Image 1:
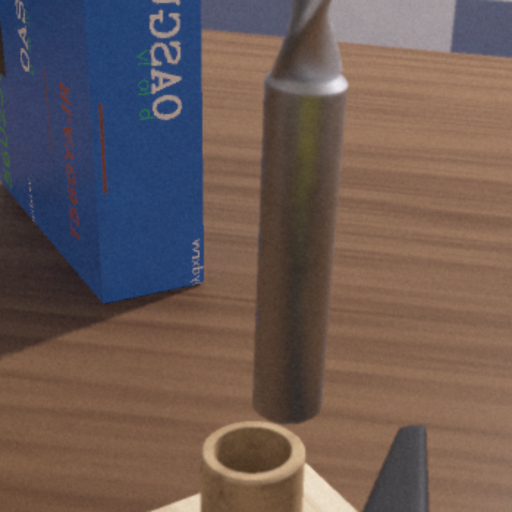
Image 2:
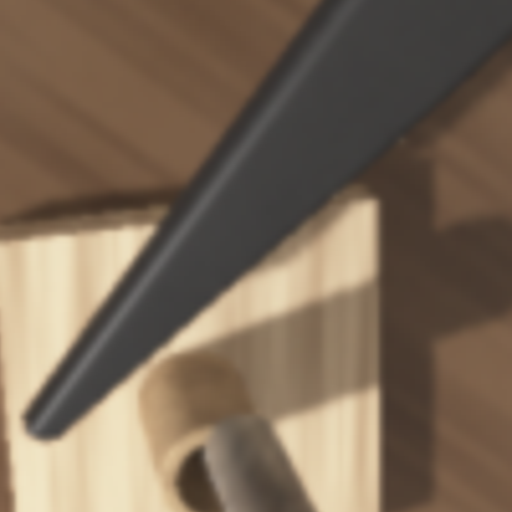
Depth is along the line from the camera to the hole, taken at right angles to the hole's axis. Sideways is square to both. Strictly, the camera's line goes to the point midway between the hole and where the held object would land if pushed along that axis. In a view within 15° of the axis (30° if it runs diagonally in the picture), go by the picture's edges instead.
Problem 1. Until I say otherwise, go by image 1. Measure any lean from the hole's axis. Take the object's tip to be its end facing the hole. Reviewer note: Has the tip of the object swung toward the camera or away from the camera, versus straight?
The tip has swung 2° away from the camera.

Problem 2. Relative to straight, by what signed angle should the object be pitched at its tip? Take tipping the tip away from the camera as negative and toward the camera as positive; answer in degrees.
+2°

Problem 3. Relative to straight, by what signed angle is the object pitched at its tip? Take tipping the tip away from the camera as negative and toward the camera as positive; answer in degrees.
-2°

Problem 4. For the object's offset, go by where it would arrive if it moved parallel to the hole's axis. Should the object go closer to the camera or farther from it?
Farther

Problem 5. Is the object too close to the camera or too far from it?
Too close

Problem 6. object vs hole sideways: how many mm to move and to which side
4 mm, left
